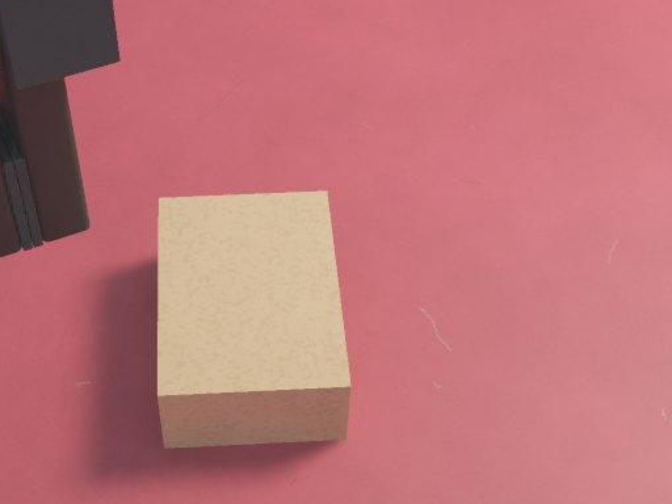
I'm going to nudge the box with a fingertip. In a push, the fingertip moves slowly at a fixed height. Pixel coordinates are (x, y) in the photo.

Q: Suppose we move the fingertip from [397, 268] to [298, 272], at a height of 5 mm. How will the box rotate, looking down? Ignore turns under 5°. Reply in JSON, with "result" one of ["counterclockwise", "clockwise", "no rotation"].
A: {"result": "counterclockwise"}
